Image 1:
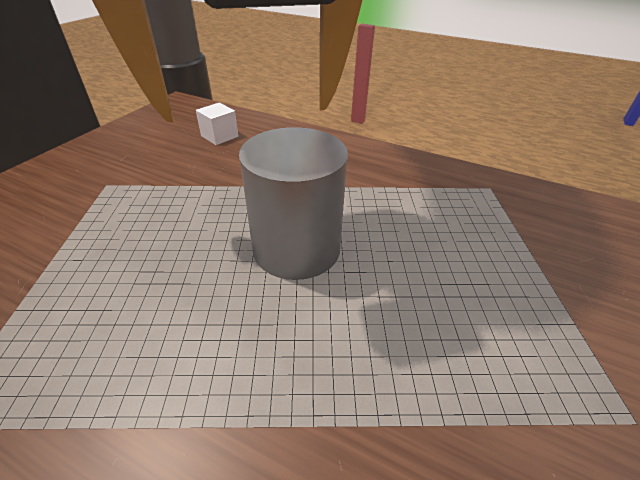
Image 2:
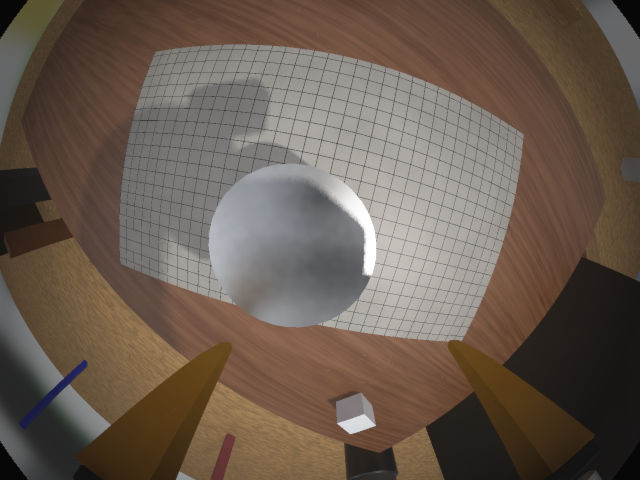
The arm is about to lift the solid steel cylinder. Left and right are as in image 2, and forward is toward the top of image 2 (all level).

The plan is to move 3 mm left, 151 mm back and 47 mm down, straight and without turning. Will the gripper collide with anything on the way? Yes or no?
No
